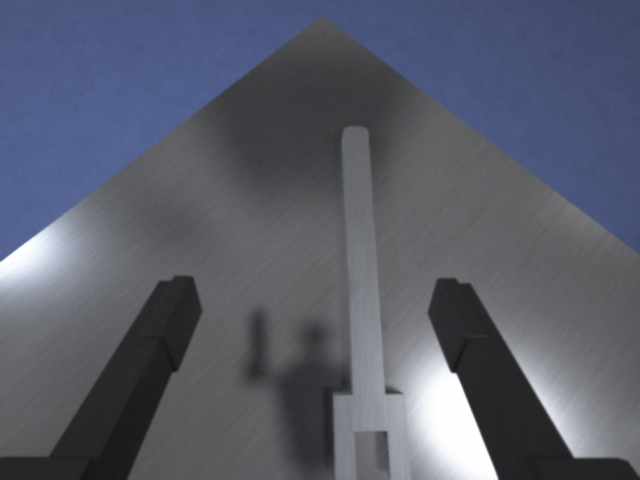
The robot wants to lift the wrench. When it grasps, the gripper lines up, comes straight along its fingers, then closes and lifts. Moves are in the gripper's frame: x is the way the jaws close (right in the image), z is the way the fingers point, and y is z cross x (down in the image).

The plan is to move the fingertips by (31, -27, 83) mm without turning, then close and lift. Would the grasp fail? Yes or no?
Yes

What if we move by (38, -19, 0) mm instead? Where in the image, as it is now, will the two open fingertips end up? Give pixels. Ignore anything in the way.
(290, 259) and (541, 261)

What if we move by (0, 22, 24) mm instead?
(222, 293) and (408, 295)

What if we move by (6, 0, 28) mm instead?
(228, 253) and (425, 255)

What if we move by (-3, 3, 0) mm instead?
(192, 299) and (422, 301)

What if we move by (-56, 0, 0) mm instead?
(60, 293) and (296, 295)

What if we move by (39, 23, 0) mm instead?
(296, 333) and (506, 334)

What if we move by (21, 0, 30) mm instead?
(262, 251) and (456, 252)
